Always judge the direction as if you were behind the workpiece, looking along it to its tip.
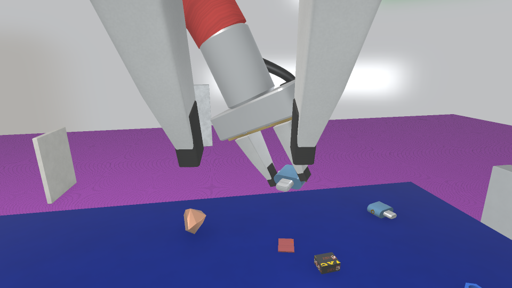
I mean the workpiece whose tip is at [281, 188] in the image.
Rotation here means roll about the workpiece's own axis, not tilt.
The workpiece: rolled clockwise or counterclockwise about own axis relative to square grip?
Counterclockwise
